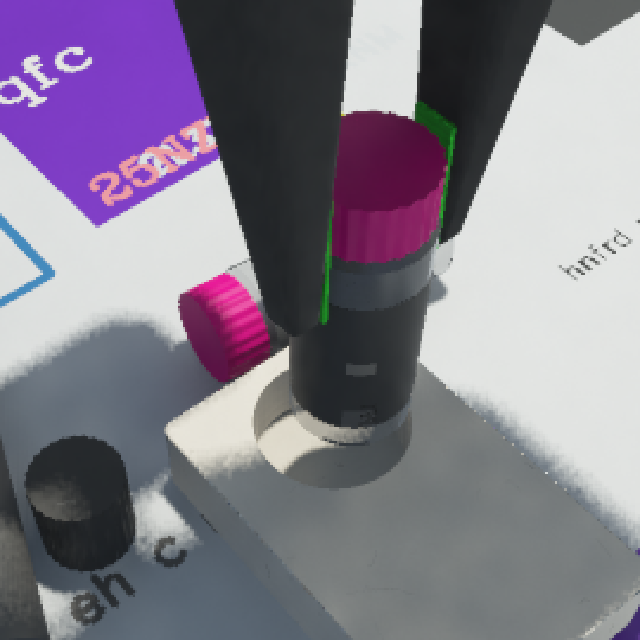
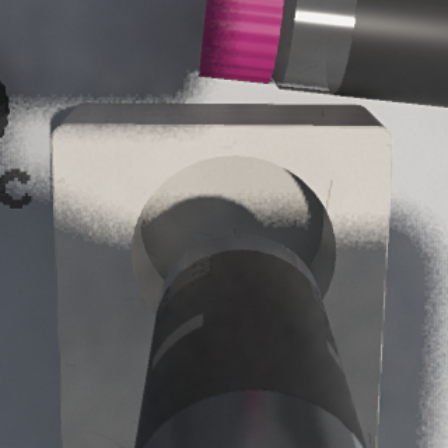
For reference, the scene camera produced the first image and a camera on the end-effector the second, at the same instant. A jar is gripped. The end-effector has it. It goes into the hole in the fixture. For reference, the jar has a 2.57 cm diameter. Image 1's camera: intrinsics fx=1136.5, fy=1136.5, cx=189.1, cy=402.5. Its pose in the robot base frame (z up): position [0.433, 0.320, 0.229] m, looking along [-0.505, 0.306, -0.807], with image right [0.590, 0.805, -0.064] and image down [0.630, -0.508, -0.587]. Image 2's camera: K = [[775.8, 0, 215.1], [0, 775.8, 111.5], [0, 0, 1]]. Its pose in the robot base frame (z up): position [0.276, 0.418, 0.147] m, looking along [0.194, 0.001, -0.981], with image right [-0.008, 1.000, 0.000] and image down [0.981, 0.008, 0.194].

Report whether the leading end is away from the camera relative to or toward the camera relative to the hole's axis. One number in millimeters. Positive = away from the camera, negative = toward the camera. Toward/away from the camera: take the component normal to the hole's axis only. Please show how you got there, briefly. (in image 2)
Image 2: leading end at [239, 305], hole at [233, 254]
Image 1: leading end at [348, 401], hole at [332, 421]
Let g be the gap along the axis, d the offset away from image 2's camera, and s the offset to the right in image 2
s ≈ 0.4 mm
In image 2 it looks 8.0 mm out along the axis: 0.37 g + 0.93 d = 8.0
In image 1 it looks 4.6 mm out along the axis: 0.58 g - 0.55 d + 0.6 s = 4.6
Solving: g = 11.4 mm, d = 4.1 mm
So: +4.1

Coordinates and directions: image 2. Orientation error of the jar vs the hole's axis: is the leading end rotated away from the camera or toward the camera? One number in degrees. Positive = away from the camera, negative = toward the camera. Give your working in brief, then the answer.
Leading end at [239, 305]
30 mm back along its center line: [246, 415]
If it were straight, that would be at [246, 413]
The difference has a component of 2.4 px away from the camera
At about 7.42 px/mm, that's 2.4 / 7.42 = 0.3 mm
Its rear end leans asin(0.3 / 30) = 1° that way, so its leading end points toward the camera
So: -1

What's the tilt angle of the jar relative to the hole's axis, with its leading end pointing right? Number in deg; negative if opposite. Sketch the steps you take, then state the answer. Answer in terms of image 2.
Leading end at [239, 305]
30 mm back along its center line: [246, 415]
If it were straight, that would be at [246, 413]
The difference has a component of 0.2 px left
At about 8.2 px/mm, that's 0.2 / 8.2 = 0.0 mm
Its rear end leans asin(0.0 / 30) = 0° that way
So: 0
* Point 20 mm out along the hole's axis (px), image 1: [335, 366]
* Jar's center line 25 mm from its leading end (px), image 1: [355, 326]
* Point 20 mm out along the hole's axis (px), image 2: [236, 305]
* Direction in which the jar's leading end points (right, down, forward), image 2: [0.00, -0.20, 0.98]
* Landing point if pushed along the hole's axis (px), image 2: [237, 276]
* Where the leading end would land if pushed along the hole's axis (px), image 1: [346, 431]
